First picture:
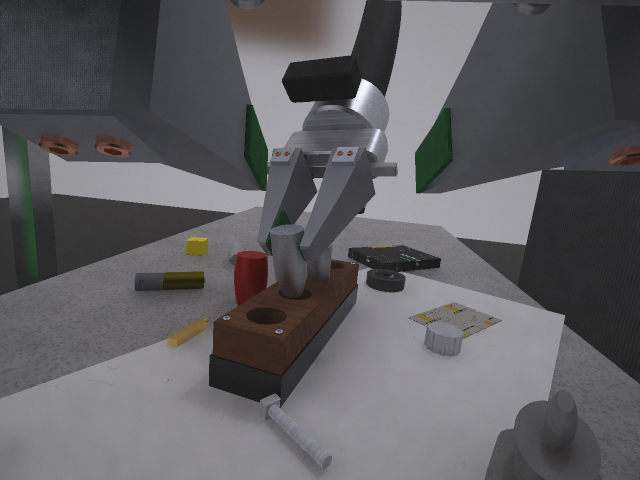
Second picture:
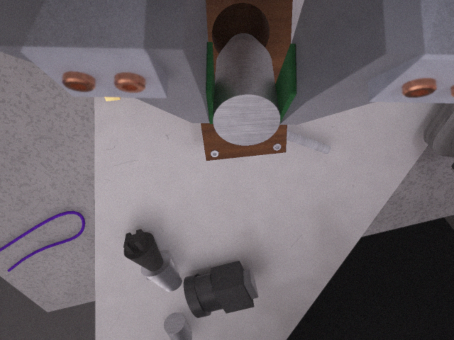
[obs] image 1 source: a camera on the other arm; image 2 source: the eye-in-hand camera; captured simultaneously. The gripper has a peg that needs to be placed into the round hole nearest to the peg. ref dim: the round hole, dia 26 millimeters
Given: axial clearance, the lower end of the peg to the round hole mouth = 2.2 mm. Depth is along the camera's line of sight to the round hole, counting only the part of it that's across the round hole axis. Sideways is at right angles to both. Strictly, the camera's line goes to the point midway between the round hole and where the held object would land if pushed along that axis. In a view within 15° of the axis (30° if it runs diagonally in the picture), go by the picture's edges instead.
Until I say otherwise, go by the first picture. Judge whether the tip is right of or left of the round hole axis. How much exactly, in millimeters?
2 mm left
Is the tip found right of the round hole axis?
No
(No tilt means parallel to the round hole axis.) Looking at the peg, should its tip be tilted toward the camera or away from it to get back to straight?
toward
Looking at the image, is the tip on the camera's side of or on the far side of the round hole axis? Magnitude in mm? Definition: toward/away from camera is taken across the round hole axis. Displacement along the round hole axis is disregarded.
5 mm to the camera's side
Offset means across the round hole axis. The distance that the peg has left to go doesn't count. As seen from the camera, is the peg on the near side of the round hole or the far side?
near
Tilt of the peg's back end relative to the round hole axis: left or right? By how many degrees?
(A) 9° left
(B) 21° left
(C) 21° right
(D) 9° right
A
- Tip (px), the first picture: [293, 293]
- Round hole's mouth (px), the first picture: [295, 293]
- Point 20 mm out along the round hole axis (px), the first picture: [297, 268]
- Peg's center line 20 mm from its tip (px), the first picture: [290, 268]
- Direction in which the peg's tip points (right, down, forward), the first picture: [0.06, 0.94, 0.34]
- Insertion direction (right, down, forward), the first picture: [-0.09, 0.97, 0.21]
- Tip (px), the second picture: [242, 48]
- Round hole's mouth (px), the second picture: [240, 34]
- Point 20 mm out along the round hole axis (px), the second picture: [246, 50]
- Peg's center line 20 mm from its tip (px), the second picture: [244, 73]
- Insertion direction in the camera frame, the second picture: [-0.08, -0.63, 0.77]
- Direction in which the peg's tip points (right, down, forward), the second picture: [0.00, -0.76, 0.65]
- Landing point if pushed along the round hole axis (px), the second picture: [242, 47]
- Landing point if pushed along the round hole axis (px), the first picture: [292, 295]
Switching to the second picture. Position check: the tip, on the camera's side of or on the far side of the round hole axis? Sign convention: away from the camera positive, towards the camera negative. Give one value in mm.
6
